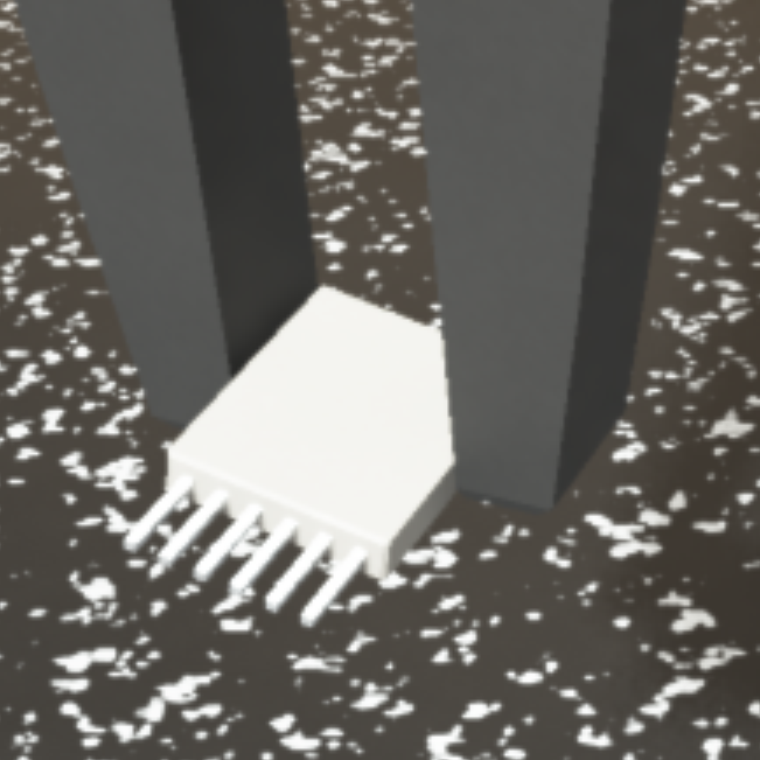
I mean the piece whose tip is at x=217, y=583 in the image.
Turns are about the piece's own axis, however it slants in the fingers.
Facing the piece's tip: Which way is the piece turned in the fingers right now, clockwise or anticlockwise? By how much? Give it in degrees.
Clockwise, 11°
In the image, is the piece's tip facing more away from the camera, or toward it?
Toward
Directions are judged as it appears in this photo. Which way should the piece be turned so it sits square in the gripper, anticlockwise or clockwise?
Anticlockwise
